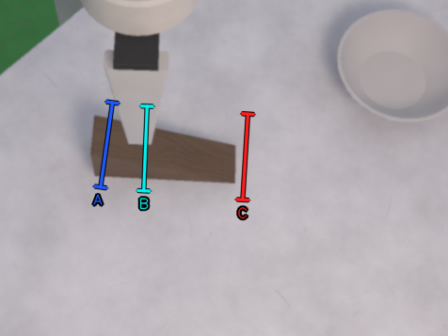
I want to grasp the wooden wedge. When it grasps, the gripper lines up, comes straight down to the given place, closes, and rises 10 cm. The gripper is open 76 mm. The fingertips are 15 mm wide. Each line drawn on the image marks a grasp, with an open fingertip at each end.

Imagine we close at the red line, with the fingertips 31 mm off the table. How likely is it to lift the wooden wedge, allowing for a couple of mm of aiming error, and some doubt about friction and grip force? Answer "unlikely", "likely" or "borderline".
unlikely
